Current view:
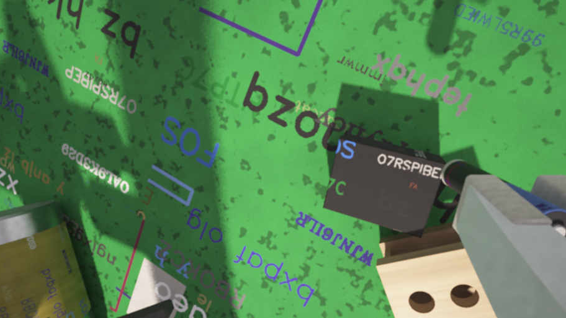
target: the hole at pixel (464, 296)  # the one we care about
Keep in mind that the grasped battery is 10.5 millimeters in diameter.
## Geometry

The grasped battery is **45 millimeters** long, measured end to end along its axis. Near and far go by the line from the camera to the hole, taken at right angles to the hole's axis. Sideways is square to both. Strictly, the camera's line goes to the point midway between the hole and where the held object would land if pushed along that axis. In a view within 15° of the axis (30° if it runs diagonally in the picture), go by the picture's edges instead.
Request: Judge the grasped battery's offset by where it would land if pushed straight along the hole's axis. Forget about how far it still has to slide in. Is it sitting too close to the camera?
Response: Yes
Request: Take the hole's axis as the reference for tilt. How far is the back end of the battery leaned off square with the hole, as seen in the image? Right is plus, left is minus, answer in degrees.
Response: 14°
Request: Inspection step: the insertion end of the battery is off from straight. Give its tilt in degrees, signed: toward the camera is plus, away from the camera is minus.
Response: 13°
